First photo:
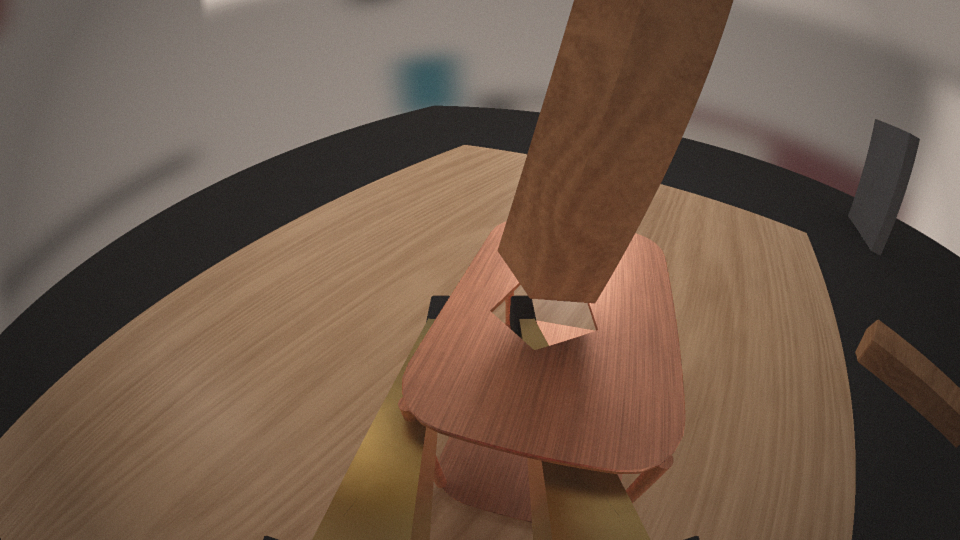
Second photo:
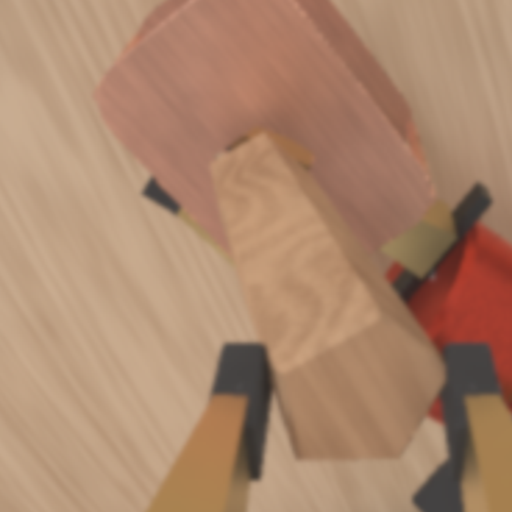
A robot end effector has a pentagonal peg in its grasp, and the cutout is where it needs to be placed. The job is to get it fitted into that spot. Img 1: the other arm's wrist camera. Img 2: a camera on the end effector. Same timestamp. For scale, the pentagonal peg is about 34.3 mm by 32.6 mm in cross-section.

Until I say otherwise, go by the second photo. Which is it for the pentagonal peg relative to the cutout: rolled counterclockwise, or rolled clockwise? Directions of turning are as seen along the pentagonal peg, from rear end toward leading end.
clockwise
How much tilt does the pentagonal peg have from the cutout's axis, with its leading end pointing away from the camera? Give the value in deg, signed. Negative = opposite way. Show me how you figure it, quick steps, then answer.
Leading end at [256, 182]
50 mm back along its center line: [281, 233]
If it were straight, that would be at [245, 263]
The difference has a component of 30.9 px towards the camera
At about 2.96 px/mm, that's 30.9 / 2.96 = 10.4 mm
Its rear end leans asin(10.4 / 50) = 12° that way, so its leading end points away from the camera
=> 12
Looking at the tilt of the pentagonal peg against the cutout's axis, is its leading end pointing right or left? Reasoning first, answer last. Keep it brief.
Leading end at [256, 182]
50 mm back along its center line: [281, 233]
If it were straight, that would be at [245, 263]
The difference has a component of 31.5 px right
At about 3.51 px/mm, that's 31.5 / 3.51 = 9.0 mm
Its rear end leans asin(9.0 / 50) = 10° that way, so its leading end points left
=> left
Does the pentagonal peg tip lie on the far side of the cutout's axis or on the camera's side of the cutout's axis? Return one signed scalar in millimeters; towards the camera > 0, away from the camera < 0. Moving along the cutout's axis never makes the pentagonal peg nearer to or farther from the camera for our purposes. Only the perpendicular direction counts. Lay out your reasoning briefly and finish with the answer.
The second photo: leading end at [256, 182], cutout at [265, 170]
The first photo: leading end at [550, 270], cutout at [546, 308]
Let g be the gap along the axis, d the offset away from the second photo's camera, and s the offset to the right in the second photo
s ≈ -2.2 mm
In the second photo it looks 4.5 mm out along the axis: 0.45 g + 0.89 d + 0.01 s = 4.5
In the first photo it looks 12.1 mm out along the axis: 0.75 g - 0.4 d - 0.53 s = 12.1
Solving: g = 13.6 mm, d = -1.8 mm
=> 1.8
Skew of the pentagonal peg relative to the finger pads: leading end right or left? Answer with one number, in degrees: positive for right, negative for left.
-15
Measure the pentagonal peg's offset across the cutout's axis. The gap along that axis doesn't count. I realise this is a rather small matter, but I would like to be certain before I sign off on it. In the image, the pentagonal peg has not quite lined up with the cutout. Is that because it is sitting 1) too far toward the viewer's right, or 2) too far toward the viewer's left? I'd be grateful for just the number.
2
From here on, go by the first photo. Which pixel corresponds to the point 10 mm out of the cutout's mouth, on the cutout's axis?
[548, 285]
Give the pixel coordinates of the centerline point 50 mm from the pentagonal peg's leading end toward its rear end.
[612, 121]
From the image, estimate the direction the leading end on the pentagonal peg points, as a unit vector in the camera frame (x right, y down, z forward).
[-0.22, 0.75, 0.62]
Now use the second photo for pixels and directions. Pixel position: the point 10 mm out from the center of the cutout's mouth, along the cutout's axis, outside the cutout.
[263, 183]
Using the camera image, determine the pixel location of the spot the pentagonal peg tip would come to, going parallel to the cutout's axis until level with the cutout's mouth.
[259, 164]
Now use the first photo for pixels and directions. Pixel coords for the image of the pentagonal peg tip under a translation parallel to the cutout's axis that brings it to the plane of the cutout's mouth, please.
[547, 303]
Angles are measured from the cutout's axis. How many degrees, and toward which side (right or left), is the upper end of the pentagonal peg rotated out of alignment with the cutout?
16° to the right
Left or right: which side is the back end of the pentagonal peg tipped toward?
Right
